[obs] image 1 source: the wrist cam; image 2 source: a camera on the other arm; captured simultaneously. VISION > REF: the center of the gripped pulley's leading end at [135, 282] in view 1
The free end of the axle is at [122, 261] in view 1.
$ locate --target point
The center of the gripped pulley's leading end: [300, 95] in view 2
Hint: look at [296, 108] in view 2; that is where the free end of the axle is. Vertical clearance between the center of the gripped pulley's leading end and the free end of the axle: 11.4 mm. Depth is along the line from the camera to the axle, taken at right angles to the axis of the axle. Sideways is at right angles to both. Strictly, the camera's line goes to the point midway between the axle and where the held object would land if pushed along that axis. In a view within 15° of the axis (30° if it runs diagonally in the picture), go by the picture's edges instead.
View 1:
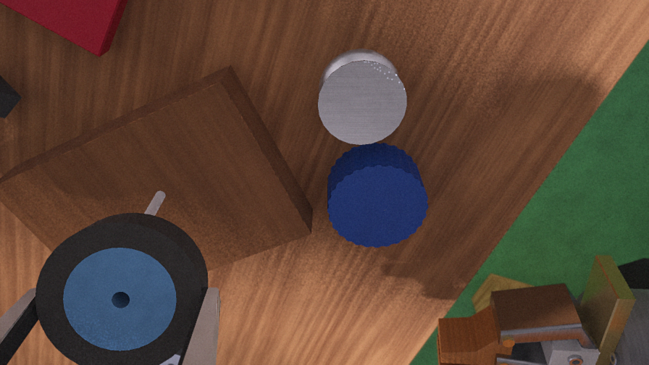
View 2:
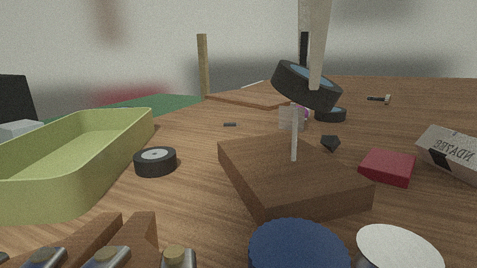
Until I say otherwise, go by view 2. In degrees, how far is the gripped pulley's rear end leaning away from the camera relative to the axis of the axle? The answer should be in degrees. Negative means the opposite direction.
-5
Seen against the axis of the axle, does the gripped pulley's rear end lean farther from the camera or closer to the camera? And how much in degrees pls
closer, 5°
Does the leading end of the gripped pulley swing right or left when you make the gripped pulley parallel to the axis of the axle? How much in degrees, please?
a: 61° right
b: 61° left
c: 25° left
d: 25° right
d
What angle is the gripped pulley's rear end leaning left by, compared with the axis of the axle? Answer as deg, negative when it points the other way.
-25
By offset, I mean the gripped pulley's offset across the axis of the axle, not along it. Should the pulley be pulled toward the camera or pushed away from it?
pushed
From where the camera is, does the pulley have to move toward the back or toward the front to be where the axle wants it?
back
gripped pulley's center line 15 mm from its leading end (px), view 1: [120, 299]
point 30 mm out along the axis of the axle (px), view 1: [82, 331]
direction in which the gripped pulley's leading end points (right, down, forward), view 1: [-0.13, -0.13, 0.98]
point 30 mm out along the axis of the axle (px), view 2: [298, 66]
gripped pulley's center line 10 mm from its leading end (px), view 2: [307, 82]
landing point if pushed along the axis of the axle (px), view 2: [299, 111]
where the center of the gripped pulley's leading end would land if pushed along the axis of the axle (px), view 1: [147, 258]
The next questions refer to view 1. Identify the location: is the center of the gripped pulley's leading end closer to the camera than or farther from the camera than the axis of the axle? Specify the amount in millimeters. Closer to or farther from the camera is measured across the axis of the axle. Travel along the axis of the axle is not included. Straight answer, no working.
closer, 6.0 mm
